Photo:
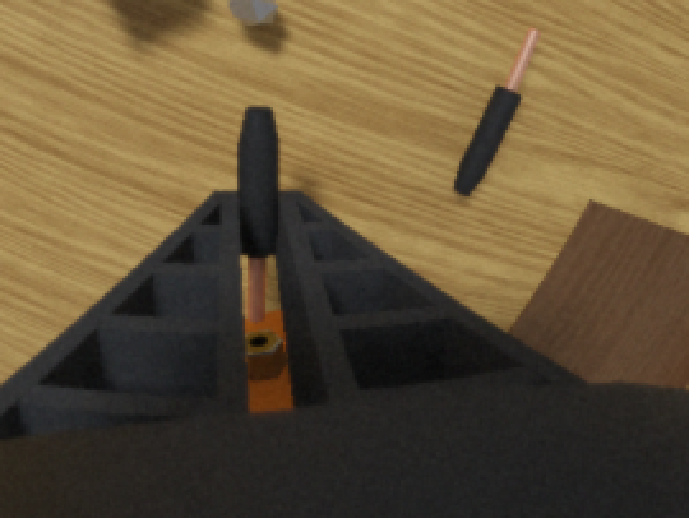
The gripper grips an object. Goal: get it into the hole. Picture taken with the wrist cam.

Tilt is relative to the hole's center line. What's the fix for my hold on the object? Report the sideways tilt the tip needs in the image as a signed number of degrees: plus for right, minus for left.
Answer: 9.8°

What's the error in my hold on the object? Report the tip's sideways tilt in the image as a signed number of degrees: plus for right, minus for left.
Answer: -9.8°

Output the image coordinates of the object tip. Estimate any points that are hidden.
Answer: [255, 318]

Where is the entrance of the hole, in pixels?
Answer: [258, 341]

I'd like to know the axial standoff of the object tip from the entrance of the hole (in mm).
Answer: 6.9

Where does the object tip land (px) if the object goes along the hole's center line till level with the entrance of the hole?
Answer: [260, 342]
